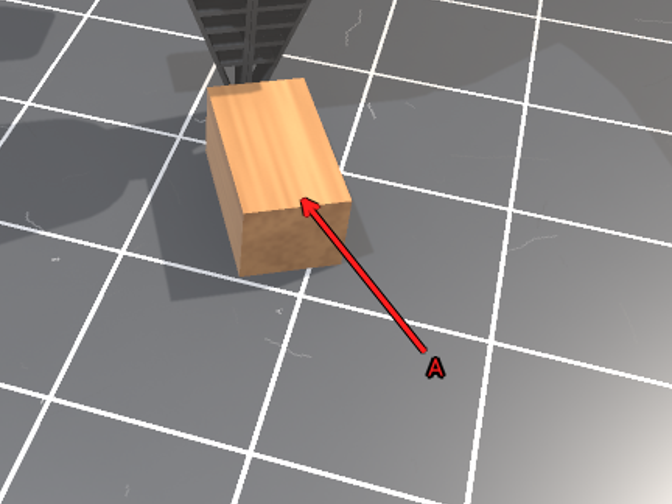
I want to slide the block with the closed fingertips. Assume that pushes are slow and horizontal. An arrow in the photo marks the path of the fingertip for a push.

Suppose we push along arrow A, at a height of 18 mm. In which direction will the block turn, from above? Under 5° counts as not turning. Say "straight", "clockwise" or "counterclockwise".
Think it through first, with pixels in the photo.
The push goes from [423, 350] to [304, 201].
In the photo, it goes mostly up.
The center of mass is at [272, 173]. Projected to the push's height, it's at [273, 162].
The push's line passes through the center of mass.
Pushing up, through the center of mass, slides it with almost no turn.
Answer: straight
